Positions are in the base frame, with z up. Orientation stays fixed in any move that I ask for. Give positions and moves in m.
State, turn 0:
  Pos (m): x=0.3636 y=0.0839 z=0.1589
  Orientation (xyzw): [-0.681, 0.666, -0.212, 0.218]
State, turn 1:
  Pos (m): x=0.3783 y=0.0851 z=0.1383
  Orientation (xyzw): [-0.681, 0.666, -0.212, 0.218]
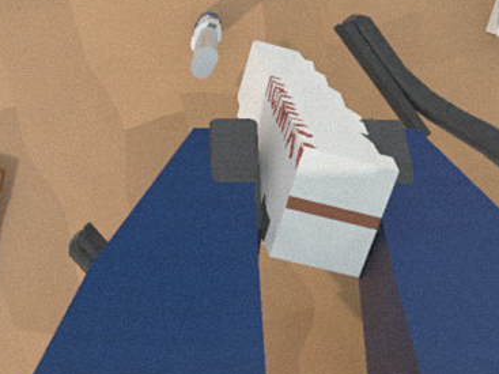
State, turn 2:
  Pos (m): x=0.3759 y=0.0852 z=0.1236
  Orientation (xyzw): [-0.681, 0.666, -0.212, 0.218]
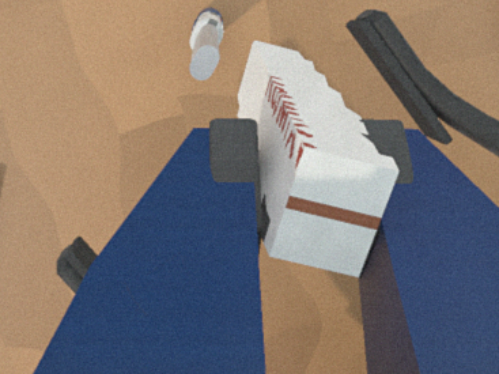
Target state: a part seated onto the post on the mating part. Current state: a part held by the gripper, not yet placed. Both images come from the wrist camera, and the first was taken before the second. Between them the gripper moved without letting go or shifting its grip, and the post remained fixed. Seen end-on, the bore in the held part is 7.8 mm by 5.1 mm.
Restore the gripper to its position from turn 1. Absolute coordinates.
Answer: x=0.3783 y=0.0851 z=0.1383

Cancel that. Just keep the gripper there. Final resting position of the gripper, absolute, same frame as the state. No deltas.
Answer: x=0.3759 y=0.0852 z=0.1236
